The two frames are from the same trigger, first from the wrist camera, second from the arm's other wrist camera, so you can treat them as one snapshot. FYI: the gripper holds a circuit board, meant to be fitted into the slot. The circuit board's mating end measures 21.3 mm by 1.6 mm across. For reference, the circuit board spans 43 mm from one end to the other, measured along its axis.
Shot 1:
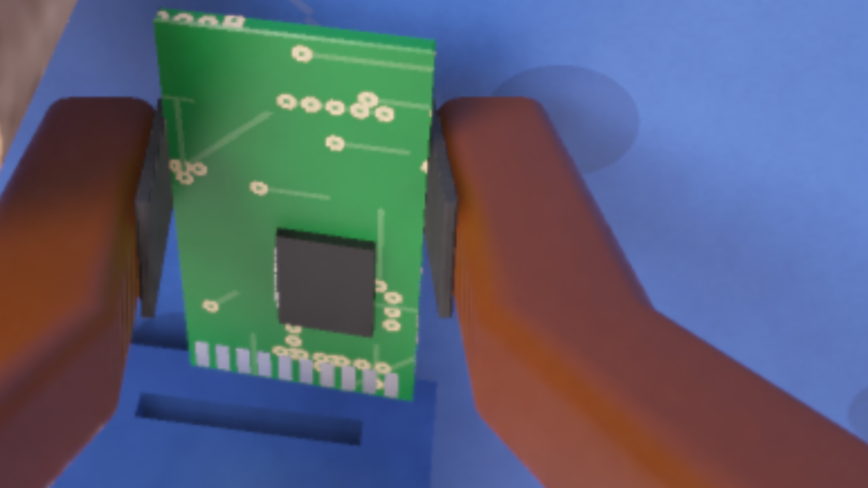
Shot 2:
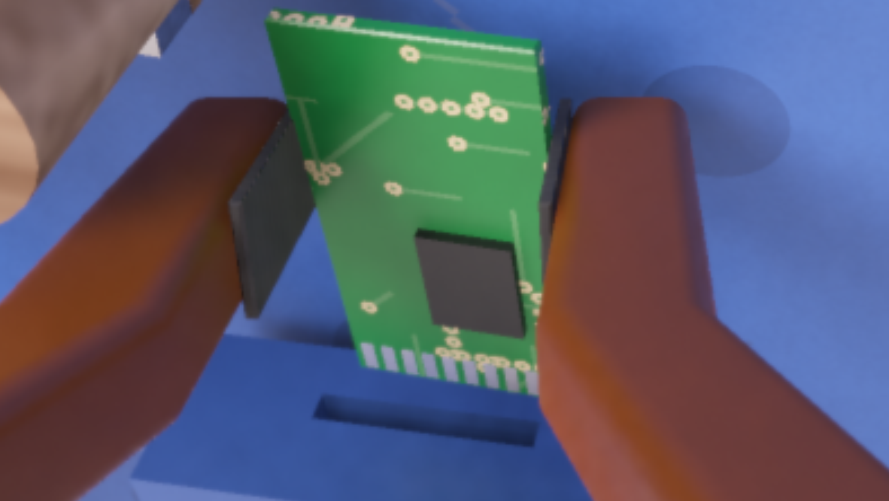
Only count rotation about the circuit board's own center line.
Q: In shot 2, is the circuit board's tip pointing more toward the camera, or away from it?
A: Away
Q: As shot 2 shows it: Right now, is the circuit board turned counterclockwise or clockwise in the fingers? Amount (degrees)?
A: Clockwise, 11°
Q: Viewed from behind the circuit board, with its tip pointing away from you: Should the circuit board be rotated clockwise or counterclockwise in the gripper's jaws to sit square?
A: Counterclockwise
